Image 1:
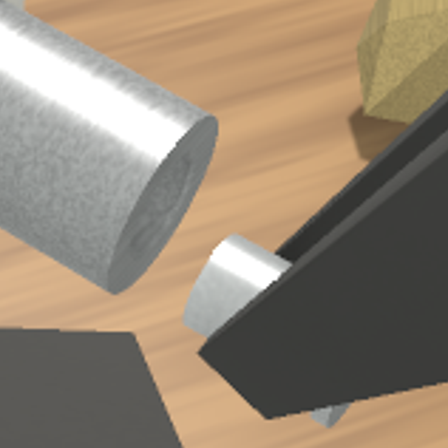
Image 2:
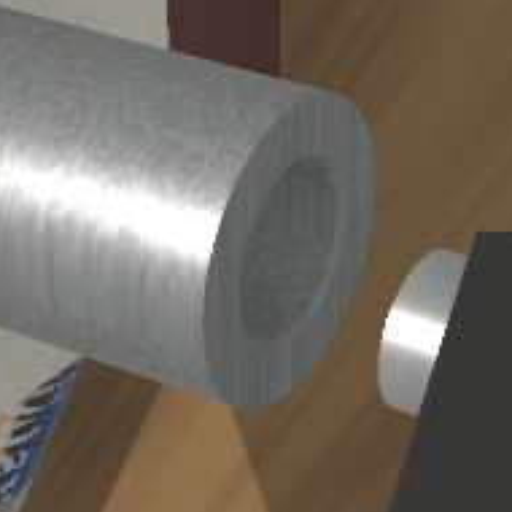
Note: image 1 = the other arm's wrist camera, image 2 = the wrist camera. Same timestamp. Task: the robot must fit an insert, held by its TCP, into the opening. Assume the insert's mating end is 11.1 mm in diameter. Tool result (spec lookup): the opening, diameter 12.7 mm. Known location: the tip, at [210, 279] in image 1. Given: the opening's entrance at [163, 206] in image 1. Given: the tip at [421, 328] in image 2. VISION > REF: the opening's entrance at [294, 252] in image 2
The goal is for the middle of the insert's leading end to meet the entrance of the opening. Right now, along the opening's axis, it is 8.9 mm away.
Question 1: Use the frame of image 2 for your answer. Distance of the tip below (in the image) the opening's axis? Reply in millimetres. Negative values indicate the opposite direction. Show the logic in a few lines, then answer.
Tip at [421, 328], opening at [294, 252]
Gap along the axis ≈ 8.9 mm
Pushed straight in, it lands at [307, 293]
Its miss has a component of 35.9 px down in the image
Scale that way ≈ 14.79 px/mm
Offset = 35.9 / 14.79 = 2.4 mm
Answer: 2.4
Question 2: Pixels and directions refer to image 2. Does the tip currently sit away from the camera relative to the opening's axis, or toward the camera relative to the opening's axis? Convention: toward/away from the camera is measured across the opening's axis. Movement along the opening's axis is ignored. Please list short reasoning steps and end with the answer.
Image 2: tip at [421, 328], opening at [294, 252]
Image 1: tip at [210, 279], opening at [163, 206]
Let g be the gap along the axis, d the offset away from image 2's camera, and s the offset downward in image 2
s ≈ 2.4 mm
In image 2 it looks 9.5 mm out along the axis: 0.89 g + 0.45 d = 9.5
In image 1 it looks 4.2 mm across the axis (down is positive): 0.96 d + 0.29 s = 4.2
Solving: g = 8.8 mm, d = 3.7 mm
Answer: Away
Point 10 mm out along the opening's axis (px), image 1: [242, 251]
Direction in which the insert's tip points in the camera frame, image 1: [-0.81, -0.50, 0.30]
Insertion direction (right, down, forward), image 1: [-0.81, -0.52, 0.26]
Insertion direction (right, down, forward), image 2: [-0.90, -0.24, 0.37]
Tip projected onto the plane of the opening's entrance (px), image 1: [141, 239]
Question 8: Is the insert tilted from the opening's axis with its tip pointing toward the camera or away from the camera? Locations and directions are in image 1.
Away
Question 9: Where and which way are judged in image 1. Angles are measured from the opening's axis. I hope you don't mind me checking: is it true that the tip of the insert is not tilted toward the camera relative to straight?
Yes
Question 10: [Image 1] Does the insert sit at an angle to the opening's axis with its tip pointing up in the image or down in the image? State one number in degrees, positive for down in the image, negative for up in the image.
1
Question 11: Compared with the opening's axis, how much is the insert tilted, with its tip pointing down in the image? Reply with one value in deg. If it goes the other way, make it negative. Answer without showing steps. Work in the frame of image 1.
1
